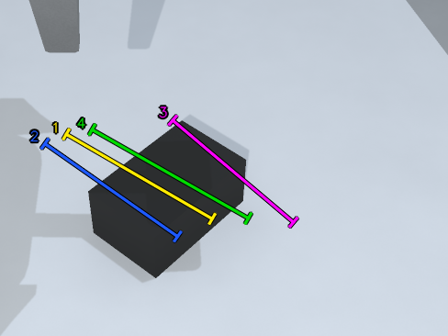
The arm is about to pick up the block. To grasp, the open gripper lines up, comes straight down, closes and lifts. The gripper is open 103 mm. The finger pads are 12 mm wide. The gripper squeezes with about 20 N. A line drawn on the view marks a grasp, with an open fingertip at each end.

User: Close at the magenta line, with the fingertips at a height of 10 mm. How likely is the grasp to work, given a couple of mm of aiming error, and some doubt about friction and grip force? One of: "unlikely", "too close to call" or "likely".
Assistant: unlikely
